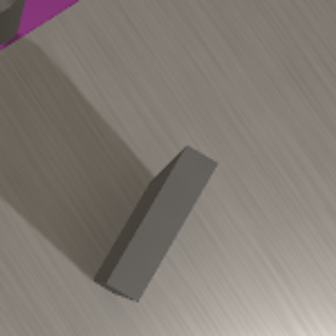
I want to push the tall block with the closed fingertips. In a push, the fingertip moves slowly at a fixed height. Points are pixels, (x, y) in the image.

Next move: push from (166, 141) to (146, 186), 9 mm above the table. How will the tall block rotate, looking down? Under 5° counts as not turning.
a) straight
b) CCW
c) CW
a
